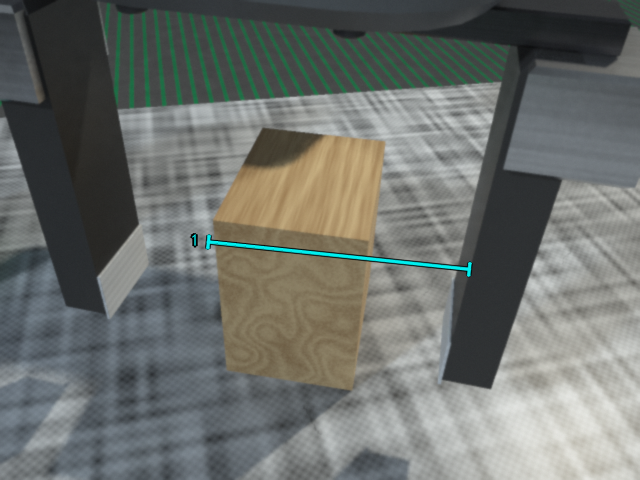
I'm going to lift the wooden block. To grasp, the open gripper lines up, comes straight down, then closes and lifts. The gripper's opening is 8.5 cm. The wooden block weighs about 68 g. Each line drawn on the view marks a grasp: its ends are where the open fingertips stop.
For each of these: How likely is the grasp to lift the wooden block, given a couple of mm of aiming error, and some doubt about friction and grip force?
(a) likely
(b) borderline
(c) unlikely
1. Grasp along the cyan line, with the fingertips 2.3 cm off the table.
a
